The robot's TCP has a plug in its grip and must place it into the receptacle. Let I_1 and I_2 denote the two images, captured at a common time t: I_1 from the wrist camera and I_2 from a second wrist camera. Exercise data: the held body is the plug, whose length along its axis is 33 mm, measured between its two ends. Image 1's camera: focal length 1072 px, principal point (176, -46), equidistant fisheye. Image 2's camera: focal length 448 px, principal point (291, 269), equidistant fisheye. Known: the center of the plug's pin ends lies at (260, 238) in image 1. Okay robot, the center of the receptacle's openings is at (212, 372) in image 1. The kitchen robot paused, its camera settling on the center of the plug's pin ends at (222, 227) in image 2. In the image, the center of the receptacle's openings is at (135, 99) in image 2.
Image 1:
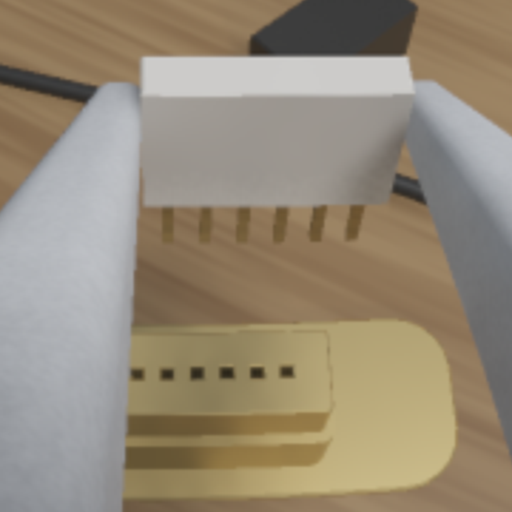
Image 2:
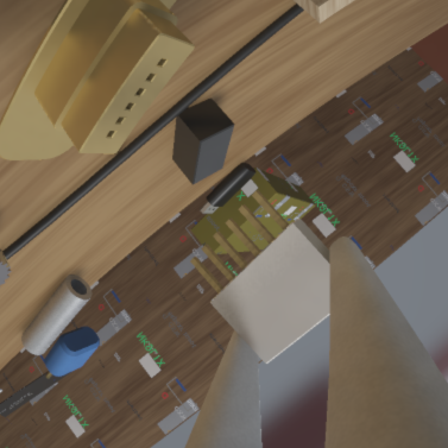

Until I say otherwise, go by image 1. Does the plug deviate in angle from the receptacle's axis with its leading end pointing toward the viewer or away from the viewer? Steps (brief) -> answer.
Leading end at (260, 238)
30 mm back along its center line: (275, 94)
If it were straight, that would be at (276, 118)
The difference has a component of 25.0 px away from the viewer
At about 7.06 px/mm, that's 25.0 / 7.06 = 3.5 mm
Its tail end leans asin(3.5 / 30) = 7° that way, so its leading end points toward the viewer
So: toward
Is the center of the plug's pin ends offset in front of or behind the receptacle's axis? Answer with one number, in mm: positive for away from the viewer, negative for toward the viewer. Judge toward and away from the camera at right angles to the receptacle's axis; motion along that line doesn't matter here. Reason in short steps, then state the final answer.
Image 1: leading end at (260, 238), receptacle at (212, 372)
Image 2: leading end at (222, 227), receptacle at (135, 99)
Let g be the gap along the axis, d the offset away from image 1's camera, and s the offset to the right in image 1
s ≈ 4.8 mm
In image 1 it looks 19.2 mm out along the axis: 0.35 g + 0.94 d - 0.04 s = 19.2
In image 2 it looks 37.9 mm out along the axis: 0.81 g + 0.55 d + 0.19 s = 37.9
Solving: g = 42.4 mm, d = 4.9 mm
So: 4.9
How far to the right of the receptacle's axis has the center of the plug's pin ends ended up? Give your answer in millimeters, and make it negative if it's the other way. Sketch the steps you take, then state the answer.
Leading end at (260, 238), receptacle at (212, 372)
Gap along the axis ≈ 42.1 mm
Pushed straight in, it lands at (243, 348)
Its miss has a component of 28.3 px to the right
Scale that way ≈ 5.86 px/mm
Offset = 28.3 / 5.86 = 4.8 mm
So: 4.8
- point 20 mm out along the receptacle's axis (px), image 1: (215, 328)
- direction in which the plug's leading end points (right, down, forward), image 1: [0.00, 0.76, 0.65]
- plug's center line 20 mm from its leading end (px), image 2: (275, 286)
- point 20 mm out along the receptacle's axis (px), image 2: (174, 149)
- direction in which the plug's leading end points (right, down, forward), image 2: [-0.67, -0.74, 0.00]
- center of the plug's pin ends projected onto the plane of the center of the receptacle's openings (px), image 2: (134, 116)
